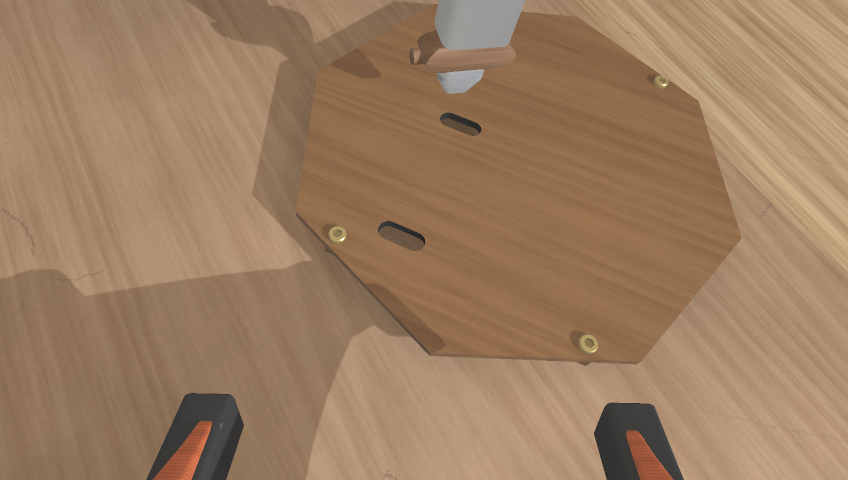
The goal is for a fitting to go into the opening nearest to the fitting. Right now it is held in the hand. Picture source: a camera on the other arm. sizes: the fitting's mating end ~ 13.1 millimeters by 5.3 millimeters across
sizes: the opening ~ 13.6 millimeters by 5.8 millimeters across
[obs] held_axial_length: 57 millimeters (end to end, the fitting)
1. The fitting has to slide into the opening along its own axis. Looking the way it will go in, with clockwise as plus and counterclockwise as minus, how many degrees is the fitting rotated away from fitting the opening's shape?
-39°

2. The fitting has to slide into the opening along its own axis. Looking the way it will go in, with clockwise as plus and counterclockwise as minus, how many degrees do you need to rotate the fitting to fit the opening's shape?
+39°

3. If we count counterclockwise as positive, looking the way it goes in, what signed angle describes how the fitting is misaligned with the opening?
39°

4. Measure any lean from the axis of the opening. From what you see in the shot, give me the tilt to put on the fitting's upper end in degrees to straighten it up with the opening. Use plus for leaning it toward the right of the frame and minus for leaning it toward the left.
-4°

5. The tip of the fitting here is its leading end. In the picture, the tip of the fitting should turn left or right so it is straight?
right

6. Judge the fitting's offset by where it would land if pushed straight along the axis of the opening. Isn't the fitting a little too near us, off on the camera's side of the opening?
Yes

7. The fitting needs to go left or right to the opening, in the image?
Right

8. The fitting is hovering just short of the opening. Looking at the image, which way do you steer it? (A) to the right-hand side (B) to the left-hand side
A
